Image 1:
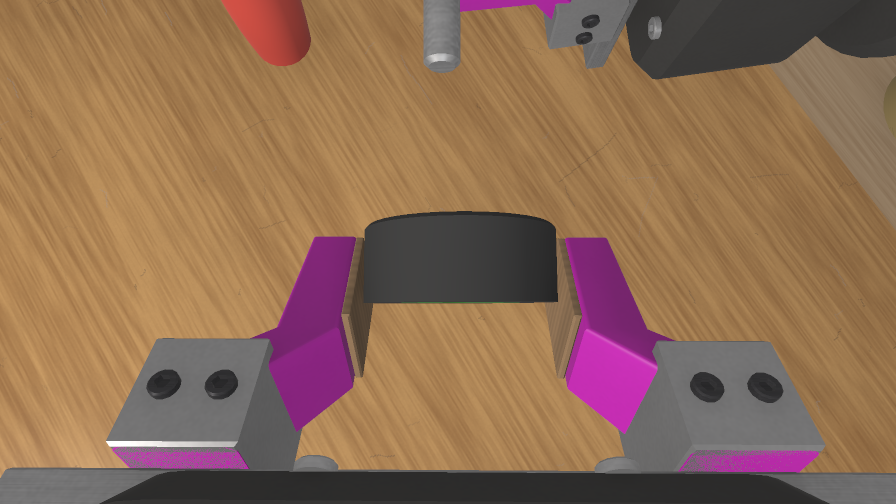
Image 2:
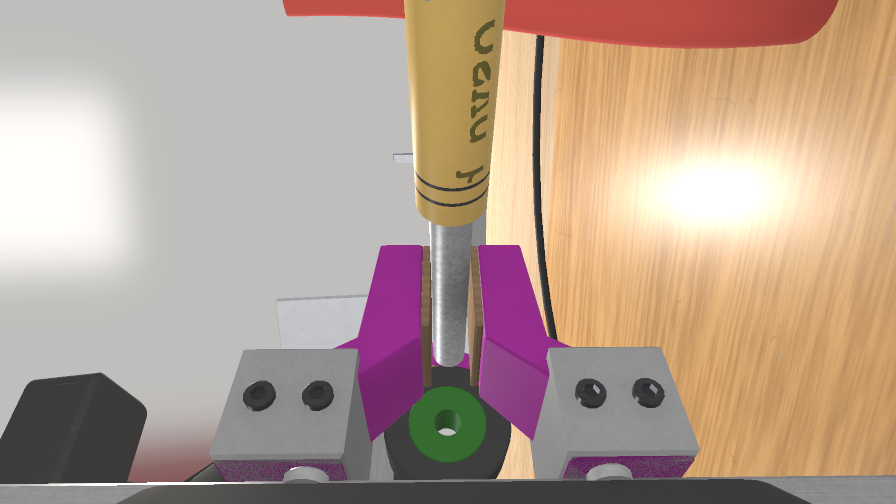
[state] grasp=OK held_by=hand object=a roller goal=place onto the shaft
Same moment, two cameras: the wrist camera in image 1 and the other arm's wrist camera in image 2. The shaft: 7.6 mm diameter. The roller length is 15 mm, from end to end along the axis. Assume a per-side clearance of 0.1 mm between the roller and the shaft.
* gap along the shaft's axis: 33.2 mm
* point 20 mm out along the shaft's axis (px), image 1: [441, 162]
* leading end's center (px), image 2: [447, 422]
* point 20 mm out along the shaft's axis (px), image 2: [448, 390]
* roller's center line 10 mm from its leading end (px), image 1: [460, 278]
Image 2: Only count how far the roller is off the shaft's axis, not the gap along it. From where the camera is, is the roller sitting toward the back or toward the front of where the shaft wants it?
front
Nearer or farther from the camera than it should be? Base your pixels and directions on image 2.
nearer
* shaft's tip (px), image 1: [441, 67]
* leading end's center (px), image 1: [459, 228]
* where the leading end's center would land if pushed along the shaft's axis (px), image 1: [459, 66]
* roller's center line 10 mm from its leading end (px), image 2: [446, 435]
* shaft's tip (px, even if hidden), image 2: [448, 355]
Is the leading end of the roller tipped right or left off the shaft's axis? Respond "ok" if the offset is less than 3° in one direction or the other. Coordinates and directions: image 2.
ok
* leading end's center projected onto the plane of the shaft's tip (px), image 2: [448, 368]
